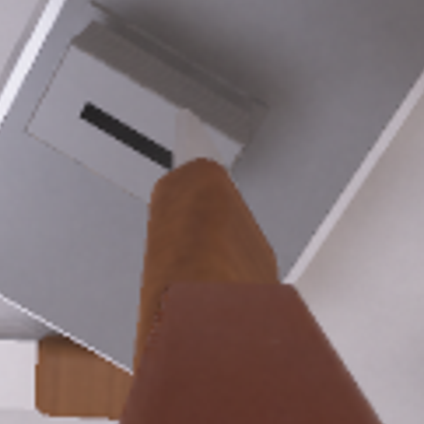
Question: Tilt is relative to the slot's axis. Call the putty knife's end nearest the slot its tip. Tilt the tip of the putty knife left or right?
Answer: Right
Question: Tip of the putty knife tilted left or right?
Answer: Left
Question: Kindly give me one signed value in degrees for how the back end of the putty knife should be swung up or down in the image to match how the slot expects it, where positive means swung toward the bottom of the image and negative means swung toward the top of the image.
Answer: -2°
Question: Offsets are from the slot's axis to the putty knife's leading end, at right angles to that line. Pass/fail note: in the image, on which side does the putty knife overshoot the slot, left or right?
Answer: Right
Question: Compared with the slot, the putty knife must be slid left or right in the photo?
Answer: Left
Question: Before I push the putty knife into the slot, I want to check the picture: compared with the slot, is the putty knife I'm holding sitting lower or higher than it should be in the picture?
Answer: higher
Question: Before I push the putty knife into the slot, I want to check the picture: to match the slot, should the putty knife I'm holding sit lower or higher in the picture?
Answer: lower
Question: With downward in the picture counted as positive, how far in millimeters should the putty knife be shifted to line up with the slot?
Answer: +4 mm
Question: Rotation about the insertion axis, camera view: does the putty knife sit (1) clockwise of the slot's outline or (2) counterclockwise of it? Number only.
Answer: 1
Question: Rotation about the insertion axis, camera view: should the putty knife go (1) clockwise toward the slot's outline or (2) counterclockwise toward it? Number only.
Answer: 2
